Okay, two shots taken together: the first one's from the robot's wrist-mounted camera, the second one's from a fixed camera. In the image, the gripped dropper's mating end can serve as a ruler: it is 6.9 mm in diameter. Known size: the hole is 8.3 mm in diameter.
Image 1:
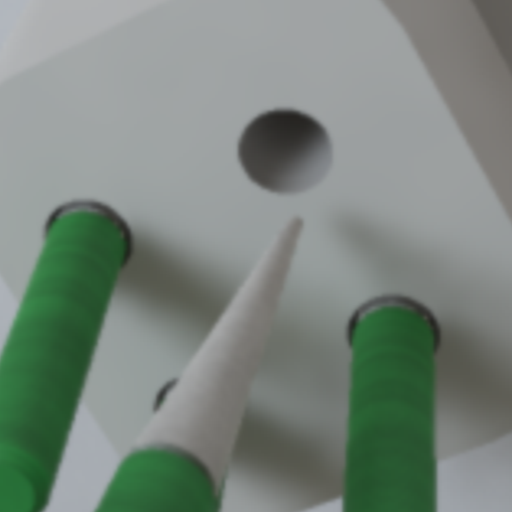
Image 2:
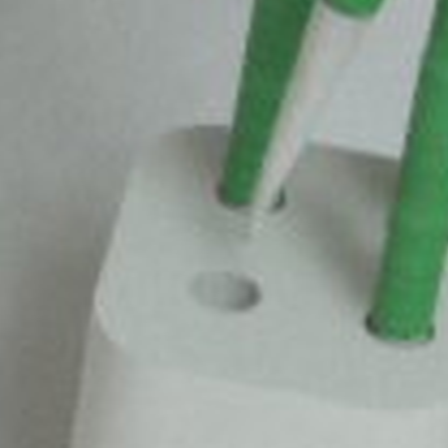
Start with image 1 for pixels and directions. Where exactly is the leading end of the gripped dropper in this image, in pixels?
(295, 222)

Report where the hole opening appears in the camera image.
(285, 152)

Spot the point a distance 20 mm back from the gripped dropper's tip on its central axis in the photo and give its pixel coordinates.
(230, 357)

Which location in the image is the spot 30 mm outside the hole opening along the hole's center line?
(257, 337)

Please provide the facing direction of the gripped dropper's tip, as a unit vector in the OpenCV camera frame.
[0.35, -0.42, 0.84]

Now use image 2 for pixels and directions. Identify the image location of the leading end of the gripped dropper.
(245, 238)

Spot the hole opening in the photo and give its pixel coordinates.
(225, 291)

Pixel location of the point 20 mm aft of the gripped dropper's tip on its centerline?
(303, 104)

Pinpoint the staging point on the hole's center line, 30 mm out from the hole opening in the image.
(263, 70)

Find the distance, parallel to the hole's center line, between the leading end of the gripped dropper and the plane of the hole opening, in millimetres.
4.7 mm

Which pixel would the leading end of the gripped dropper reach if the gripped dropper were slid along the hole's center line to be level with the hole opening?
(239, 272)

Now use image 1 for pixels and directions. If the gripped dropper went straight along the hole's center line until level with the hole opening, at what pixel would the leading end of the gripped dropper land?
(298, 197)

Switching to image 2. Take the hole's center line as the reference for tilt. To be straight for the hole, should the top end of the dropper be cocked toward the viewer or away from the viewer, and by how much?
Away from the viewer, 3°

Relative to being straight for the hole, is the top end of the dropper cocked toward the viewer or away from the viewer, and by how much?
Toward the viewer, 3°

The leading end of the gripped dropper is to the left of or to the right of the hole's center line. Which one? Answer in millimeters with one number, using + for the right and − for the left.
+1.3

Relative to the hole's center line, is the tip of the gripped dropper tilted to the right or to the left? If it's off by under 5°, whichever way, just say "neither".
left

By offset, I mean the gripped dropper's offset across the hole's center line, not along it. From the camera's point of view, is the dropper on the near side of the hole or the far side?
The far side.

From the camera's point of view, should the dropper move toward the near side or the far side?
Toward the near side.

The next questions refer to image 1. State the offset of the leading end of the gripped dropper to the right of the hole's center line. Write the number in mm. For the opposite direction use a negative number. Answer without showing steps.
+1.7

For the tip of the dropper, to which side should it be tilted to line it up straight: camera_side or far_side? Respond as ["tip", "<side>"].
["tip", "far_side"]

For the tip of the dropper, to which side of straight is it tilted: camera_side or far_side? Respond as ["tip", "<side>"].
["tip", "camera_side"]
